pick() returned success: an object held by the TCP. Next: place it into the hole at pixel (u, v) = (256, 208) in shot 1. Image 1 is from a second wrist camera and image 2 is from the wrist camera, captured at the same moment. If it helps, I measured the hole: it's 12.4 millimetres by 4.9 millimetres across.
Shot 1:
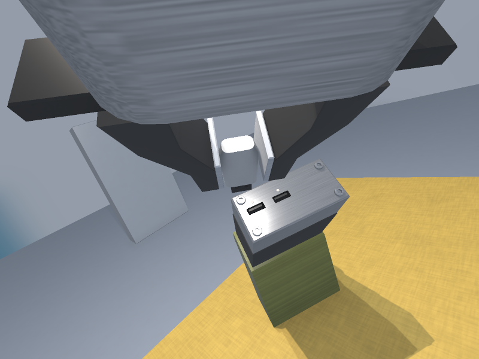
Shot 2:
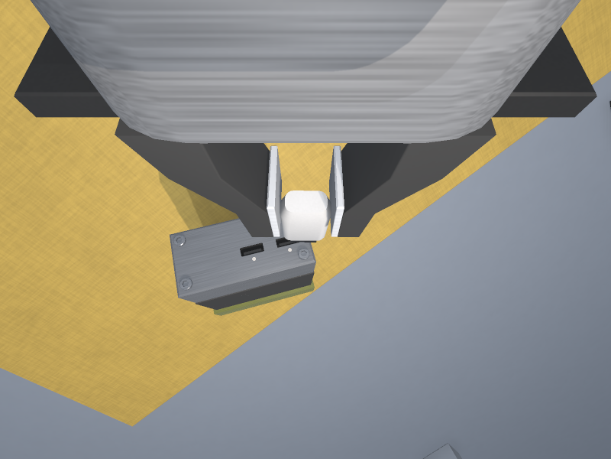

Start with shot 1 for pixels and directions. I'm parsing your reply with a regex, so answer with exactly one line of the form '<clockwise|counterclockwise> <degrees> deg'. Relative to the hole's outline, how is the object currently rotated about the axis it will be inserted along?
clockwise 15.1 deg
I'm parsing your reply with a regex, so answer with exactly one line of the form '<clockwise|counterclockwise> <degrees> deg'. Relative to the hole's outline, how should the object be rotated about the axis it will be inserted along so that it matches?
counterclockwise 15.1 deg
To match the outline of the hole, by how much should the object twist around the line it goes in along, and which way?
Anticlockwise, 15.1°.
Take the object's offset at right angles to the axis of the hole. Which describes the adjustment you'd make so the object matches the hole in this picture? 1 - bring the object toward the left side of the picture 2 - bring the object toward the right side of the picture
2
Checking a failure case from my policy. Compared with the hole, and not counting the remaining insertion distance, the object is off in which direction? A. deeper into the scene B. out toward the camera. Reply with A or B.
A
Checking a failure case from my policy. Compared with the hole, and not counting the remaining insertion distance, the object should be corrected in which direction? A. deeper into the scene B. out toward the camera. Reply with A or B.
B
